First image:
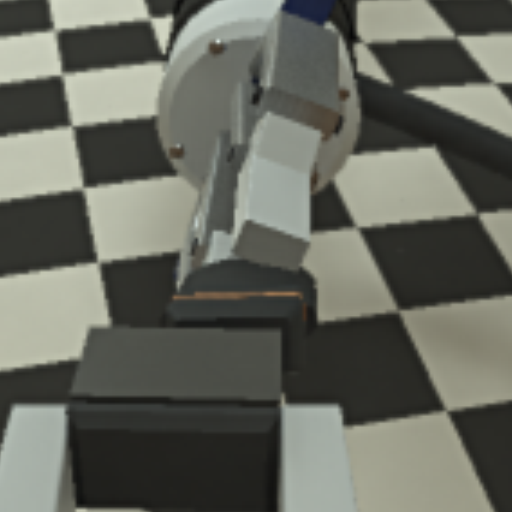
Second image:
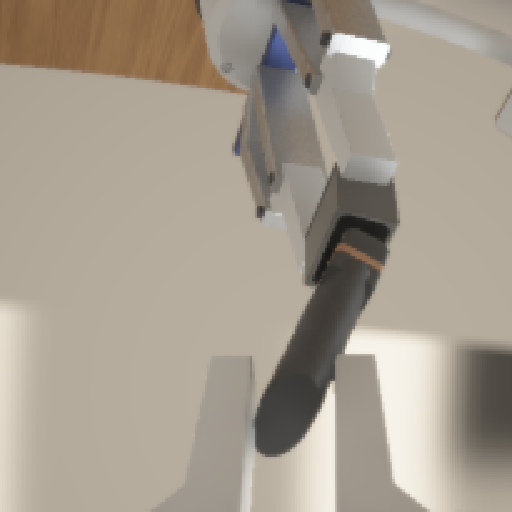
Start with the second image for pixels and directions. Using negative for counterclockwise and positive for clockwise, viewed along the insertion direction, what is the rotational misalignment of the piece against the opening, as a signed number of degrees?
+3°

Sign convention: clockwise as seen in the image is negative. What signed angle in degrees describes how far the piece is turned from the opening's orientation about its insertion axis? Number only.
-3

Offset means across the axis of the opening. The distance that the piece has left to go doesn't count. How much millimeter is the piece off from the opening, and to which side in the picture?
1.1 mm to the right

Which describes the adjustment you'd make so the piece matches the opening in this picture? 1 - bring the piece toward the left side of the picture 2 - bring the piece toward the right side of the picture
1

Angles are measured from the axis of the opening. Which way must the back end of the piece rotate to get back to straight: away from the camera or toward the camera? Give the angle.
Away from the camera, 8°

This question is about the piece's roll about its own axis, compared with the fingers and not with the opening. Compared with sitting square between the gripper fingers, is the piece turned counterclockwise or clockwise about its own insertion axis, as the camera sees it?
Clockwise

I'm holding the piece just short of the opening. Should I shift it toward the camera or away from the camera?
I should shift it away from the camera.

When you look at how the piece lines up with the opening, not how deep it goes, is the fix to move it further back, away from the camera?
Yes

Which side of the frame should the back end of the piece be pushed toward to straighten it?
Right

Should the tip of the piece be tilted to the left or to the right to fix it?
The tip should be tilted to the left.

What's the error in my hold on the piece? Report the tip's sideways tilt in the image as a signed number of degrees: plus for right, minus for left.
15°
